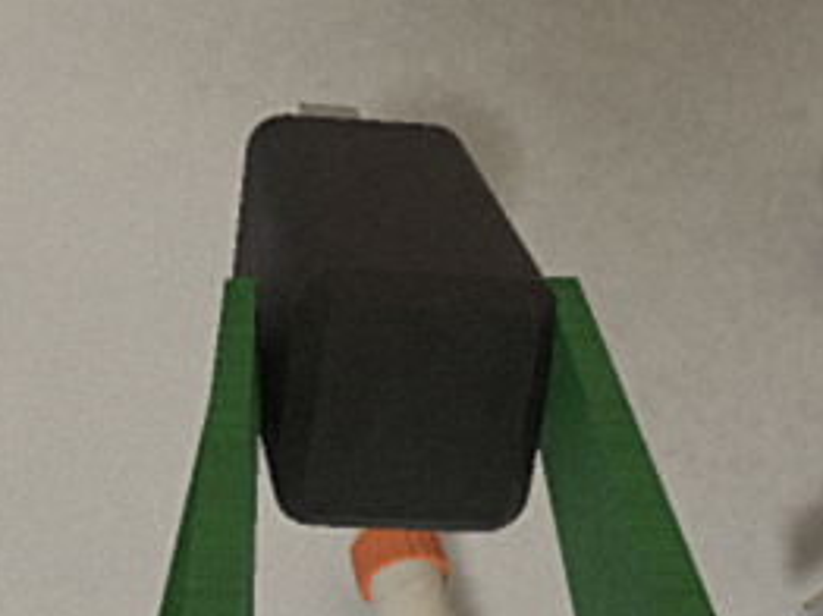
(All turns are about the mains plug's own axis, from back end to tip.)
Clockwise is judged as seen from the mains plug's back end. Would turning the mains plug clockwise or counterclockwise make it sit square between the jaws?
counterclockwise
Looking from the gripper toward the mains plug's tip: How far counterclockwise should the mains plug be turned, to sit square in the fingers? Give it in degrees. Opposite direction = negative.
+6.9
